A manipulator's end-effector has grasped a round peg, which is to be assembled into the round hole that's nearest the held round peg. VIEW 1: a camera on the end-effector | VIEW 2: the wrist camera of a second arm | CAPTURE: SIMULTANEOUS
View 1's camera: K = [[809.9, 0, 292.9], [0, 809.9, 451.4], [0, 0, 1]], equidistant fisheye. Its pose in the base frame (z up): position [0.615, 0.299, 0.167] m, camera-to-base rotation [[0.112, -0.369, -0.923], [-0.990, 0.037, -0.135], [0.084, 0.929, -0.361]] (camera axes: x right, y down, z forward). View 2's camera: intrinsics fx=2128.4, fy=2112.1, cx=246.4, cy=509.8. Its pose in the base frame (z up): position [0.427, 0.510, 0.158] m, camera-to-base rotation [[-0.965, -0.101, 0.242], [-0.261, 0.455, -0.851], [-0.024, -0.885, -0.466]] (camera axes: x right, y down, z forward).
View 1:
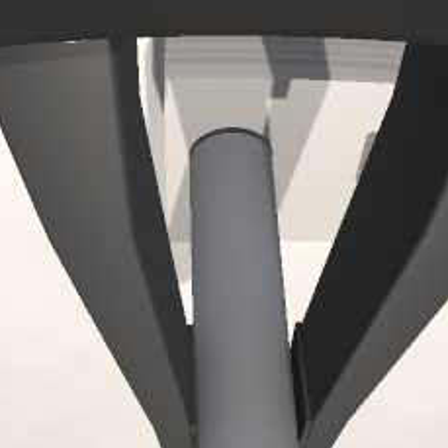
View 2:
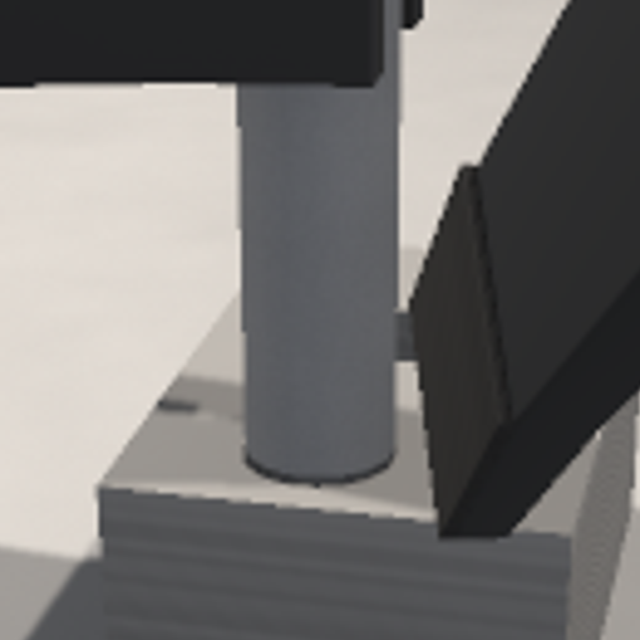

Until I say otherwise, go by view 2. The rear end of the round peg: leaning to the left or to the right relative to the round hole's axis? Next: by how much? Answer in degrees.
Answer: 0°

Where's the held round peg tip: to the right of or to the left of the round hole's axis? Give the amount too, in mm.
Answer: 0 mm

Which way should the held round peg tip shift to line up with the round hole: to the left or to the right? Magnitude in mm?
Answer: 0 mm
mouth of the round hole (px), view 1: (230, 156)
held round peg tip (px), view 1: (230, 157)
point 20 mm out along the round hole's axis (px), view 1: (234, 227)
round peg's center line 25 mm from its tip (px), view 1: (235, 248)
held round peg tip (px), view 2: (320, 451)
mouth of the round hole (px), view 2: (319, 452)
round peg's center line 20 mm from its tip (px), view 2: (319, 297)
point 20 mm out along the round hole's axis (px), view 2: (317, 298)
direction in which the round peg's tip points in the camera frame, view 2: [0.02, 0.88, 0.47]
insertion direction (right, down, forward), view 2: [0.02, 0.88, 0.47]
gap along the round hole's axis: 0 mm
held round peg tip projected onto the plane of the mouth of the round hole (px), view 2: (320, 452)
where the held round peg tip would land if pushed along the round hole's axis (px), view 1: (230, 156)
